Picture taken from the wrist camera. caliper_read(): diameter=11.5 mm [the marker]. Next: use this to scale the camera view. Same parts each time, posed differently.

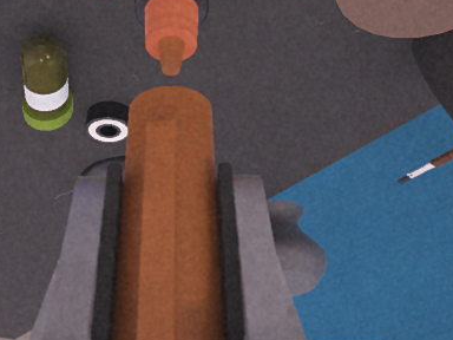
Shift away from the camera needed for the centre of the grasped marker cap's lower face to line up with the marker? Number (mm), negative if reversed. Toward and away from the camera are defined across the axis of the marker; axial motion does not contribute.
0

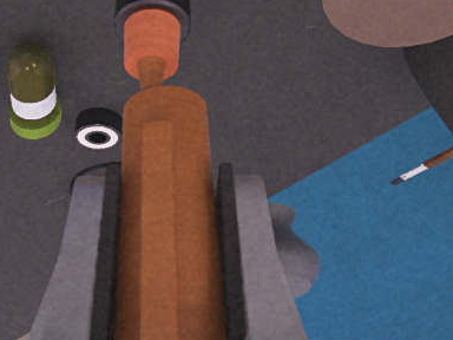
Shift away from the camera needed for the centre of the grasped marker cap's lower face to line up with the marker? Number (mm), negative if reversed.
0

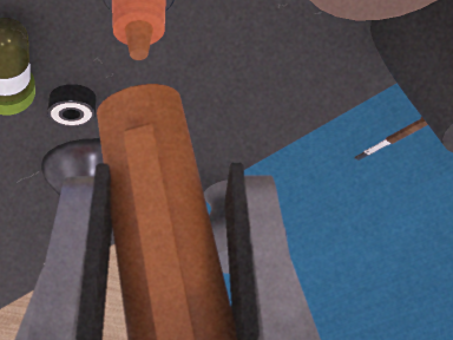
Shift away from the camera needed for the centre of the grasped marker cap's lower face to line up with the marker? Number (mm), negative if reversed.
0

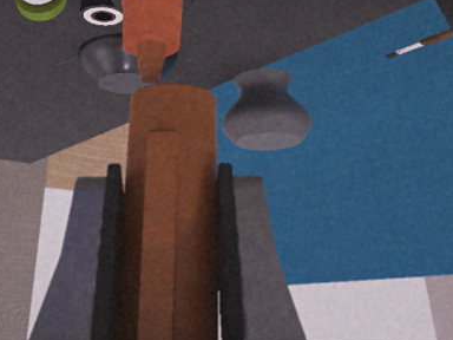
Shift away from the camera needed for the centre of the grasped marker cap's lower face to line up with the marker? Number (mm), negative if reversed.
-1

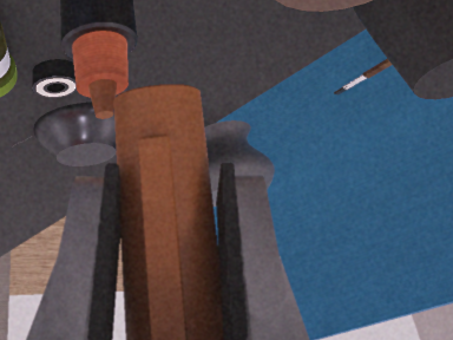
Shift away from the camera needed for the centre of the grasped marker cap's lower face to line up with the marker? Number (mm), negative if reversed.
14

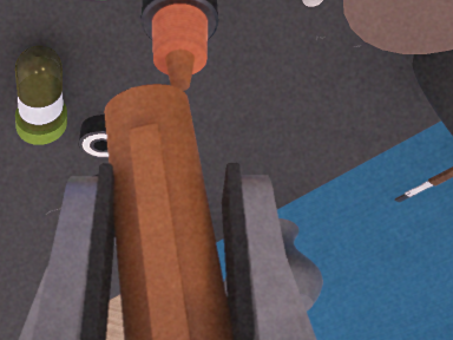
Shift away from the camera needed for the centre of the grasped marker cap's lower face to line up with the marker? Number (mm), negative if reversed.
0

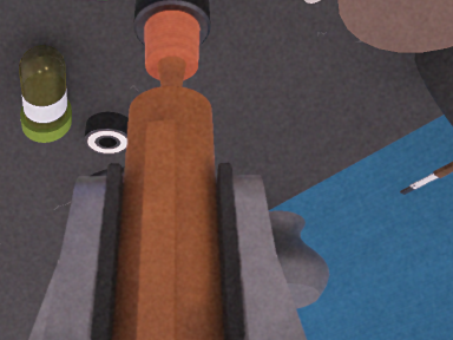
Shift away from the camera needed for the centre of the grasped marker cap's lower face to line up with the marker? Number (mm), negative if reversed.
0

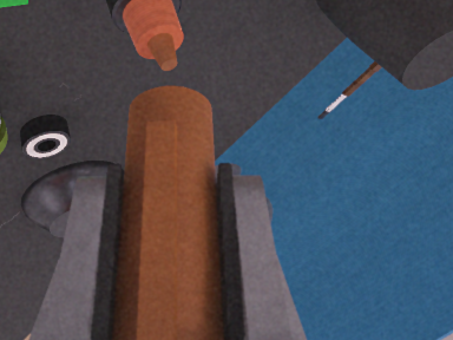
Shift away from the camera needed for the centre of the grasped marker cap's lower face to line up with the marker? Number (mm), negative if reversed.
4
